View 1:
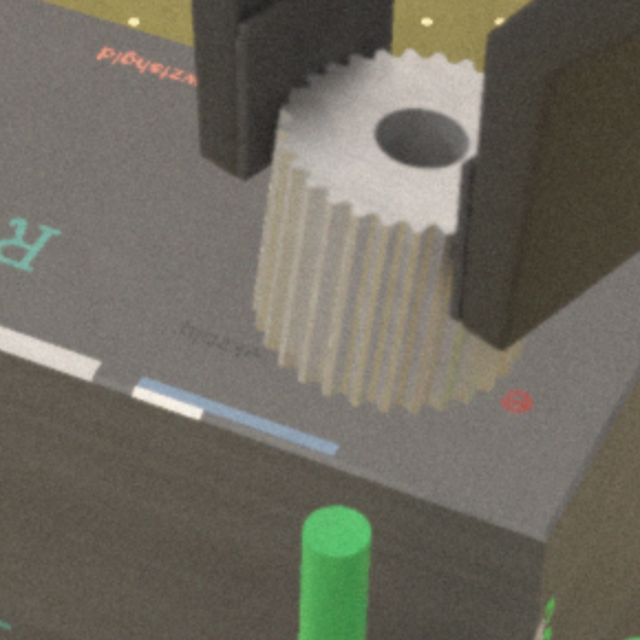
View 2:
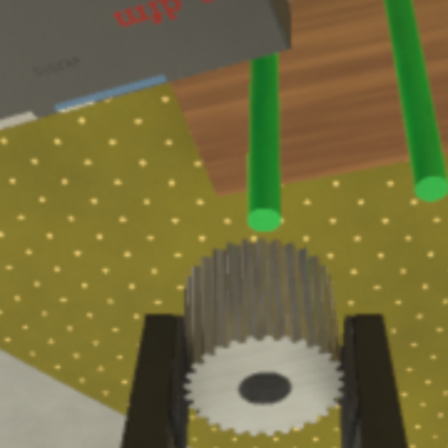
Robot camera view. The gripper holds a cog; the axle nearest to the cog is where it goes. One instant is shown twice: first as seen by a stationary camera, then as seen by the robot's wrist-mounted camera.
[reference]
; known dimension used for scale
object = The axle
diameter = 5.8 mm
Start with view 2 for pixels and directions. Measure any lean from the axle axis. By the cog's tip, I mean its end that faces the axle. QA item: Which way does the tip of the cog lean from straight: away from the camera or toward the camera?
The tip leans 4.7° away from the camera.

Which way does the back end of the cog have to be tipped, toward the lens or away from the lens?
Away from the lens

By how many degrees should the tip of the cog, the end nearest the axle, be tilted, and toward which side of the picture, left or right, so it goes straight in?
3.0° to the right

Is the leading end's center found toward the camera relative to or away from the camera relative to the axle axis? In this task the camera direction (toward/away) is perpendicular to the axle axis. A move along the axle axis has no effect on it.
Toward

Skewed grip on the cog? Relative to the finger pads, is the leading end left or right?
Left
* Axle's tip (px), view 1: [336, 531]
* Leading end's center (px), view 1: [388, 317]
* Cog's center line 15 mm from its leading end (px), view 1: [414, 175]
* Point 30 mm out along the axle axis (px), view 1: [348, 272]
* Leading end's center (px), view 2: [258, 291]
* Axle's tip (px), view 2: [264, 220]
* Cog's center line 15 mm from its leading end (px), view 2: [263, 367]
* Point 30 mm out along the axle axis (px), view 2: [264, 366]
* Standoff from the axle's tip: 20.4 mm
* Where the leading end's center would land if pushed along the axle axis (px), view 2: [258, 194]
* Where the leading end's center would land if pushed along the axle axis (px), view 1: [378, 489]

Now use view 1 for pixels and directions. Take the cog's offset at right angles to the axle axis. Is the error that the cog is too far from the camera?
Yes

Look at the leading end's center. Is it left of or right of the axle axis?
Right

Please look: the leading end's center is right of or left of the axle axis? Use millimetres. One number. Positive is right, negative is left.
3.3
